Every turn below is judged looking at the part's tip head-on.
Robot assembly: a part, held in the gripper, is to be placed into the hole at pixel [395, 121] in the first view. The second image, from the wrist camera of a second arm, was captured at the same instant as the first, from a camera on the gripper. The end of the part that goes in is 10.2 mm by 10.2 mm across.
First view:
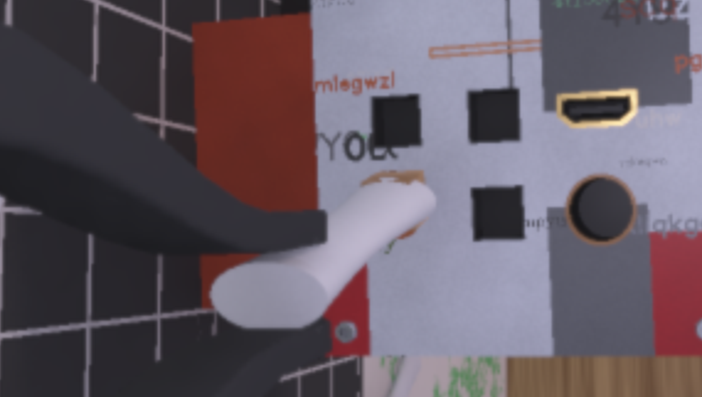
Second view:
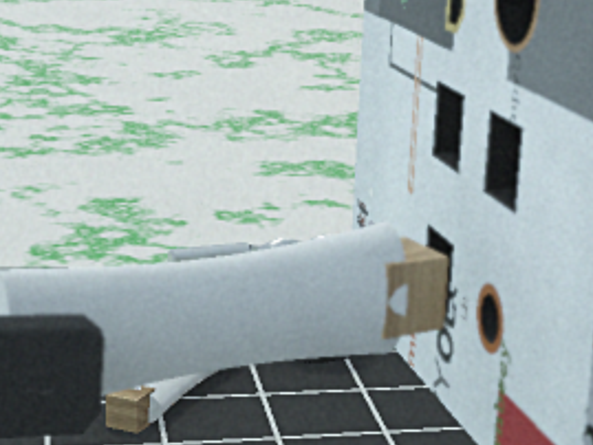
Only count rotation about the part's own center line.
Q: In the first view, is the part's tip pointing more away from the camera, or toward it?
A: Away

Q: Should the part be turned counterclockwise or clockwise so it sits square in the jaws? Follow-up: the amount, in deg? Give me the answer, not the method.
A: 0°
